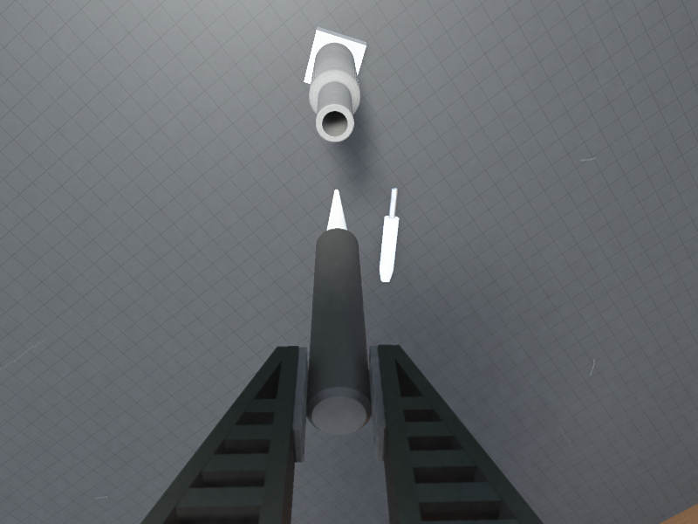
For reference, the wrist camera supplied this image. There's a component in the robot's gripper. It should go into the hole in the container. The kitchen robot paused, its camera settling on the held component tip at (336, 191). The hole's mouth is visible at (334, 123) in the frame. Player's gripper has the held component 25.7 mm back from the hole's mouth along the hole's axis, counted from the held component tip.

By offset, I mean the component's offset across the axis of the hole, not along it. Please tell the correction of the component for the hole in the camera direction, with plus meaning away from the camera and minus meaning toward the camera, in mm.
-13.7 mm
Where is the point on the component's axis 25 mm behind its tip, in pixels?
(337, 228)
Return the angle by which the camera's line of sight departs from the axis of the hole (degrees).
16
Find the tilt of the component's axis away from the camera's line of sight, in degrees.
23
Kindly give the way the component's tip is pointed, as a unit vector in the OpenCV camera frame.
[-0.02, -0.51, 0.86]
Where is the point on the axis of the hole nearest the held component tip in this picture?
(335, 148)
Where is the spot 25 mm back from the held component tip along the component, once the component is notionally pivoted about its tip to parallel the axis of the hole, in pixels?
(337, 228)
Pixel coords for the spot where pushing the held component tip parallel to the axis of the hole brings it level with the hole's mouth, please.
(336, 162)
